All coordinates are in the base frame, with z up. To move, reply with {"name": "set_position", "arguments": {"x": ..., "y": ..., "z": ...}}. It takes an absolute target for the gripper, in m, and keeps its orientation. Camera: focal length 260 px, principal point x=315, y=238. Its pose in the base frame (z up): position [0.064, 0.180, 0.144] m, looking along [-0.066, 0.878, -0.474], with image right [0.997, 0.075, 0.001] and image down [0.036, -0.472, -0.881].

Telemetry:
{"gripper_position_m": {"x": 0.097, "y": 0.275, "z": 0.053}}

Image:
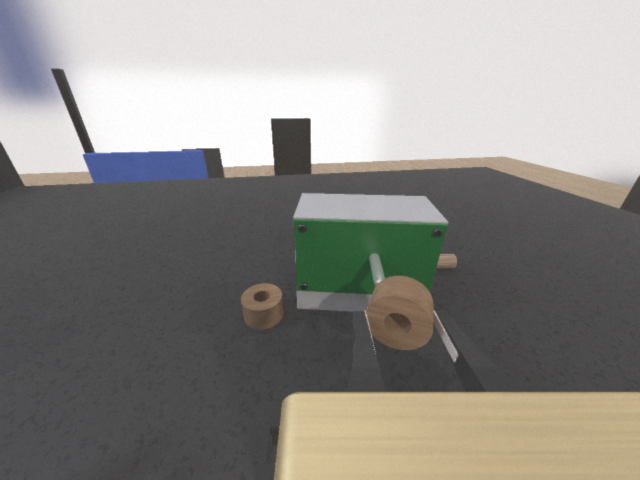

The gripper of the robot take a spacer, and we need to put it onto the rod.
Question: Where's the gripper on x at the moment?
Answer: 0.097 m
